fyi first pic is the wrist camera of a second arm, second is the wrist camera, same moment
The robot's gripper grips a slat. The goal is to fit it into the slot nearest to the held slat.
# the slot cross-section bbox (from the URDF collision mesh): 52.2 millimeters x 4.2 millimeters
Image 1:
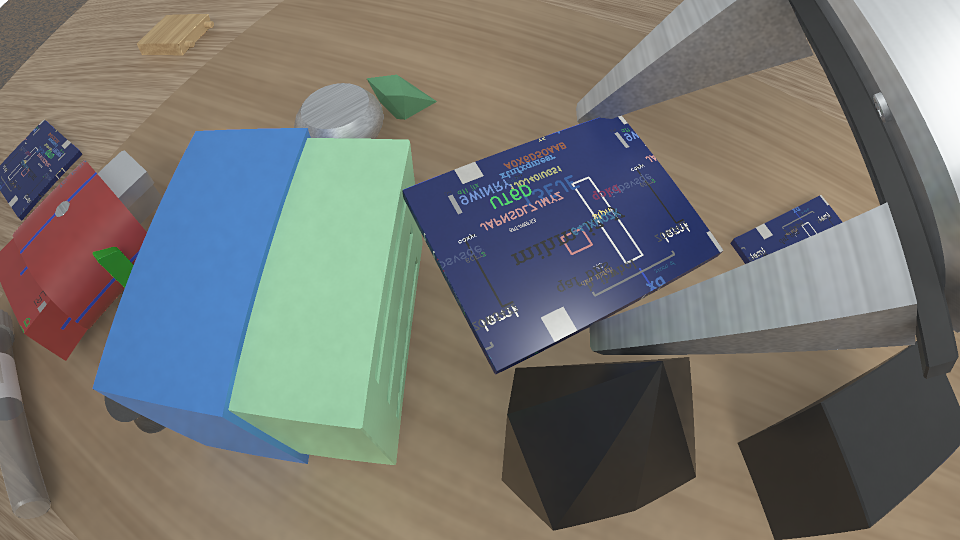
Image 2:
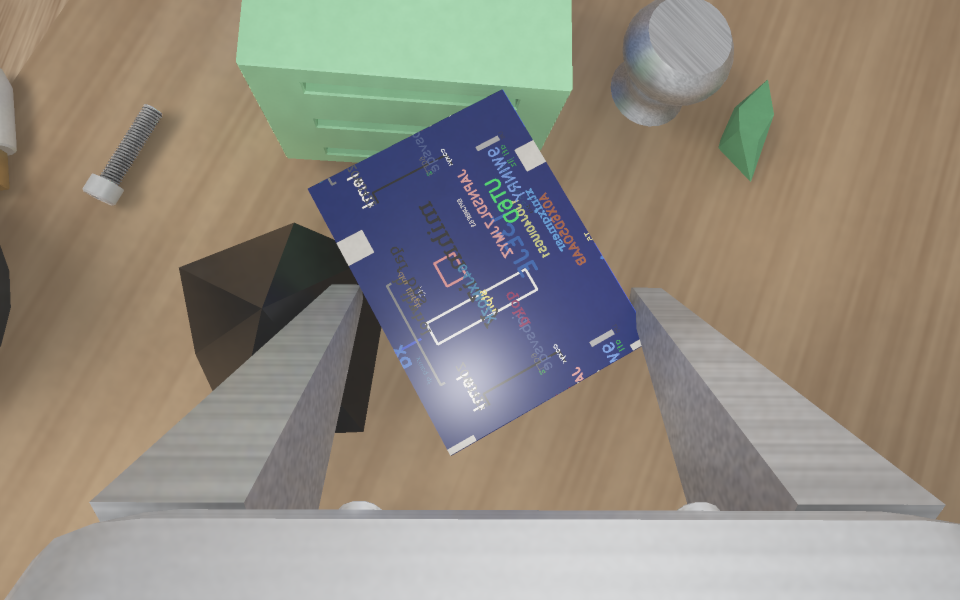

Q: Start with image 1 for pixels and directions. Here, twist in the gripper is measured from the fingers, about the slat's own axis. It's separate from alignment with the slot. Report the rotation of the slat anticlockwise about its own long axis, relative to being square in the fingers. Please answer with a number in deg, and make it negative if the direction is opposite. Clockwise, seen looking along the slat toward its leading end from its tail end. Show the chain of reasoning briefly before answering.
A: Across its leading end, its midline runs from (402,194) to (495,373)
Square in the fingers, that would run from (402,193) to (495,373)
So it's rolled about 0°
Final answer: 0

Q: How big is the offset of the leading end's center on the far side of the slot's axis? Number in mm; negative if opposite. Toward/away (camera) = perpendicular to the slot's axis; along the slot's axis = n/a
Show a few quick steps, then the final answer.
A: Image 1: leading end at (444,276), slot at (392,276)
Image 2: leading end at (407,140), slot at (412,96)
Let g be the gap along the axis, d the offset away from image 1's camera, and s the offset downward in image 1
s ≈ -0.7 mm
In image 1 it looks 12.3 mm out along the axis: 0.98 g + 0.18 d = 12.3
In image 2 it looks -0.8 mm across the axis (right is positive): 0.51 d - 0.86 s = -0.8
Solving: g = 13.1 mm, d = -2.7 mm
Final answer: -2.7

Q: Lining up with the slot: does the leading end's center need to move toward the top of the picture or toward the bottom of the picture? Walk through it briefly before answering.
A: Leading end at (444,276), slot at (392,276)
Gap along the axis ≈ 13.1 mm
Pushed straight in, it lands at (390,273)
Its miss has a component of 3.1 px toward the top of the picture
Scale that way ≈ 4.16 px/mm
Offset = 3.1 / 4.16 = 0.7 mm
Final answer: down

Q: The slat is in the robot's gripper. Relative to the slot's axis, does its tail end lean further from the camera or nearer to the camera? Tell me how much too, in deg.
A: 14° further

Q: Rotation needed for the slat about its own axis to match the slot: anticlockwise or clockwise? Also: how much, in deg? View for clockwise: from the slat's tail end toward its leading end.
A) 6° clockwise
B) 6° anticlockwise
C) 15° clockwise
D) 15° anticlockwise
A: A

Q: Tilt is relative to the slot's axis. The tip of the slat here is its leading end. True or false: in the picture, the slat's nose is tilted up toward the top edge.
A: False

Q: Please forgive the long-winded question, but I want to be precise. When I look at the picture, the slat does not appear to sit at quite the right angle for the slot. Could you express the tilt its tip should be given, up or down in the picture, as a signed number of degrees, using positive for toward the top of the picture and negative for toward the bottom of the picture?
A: +27°
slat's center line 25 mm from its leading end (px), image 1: (536,236)
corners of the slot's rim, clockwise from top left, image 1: (405,187), (407,197), (378,381), (375,376)
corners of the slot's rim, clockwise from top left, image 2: (302,83), (518,100), (515,108), (305,92)
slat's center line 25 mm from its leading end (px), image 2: (458,230)
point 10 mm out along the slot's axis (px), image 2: (411,134)
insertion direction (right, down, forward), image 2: [0.02, -0.99, 0.17]
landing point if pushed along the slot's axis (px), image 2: (409,90)

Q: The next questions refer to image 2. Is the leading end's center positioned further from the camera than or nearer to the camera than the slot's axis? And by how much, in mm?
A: 2.9 mm nearer
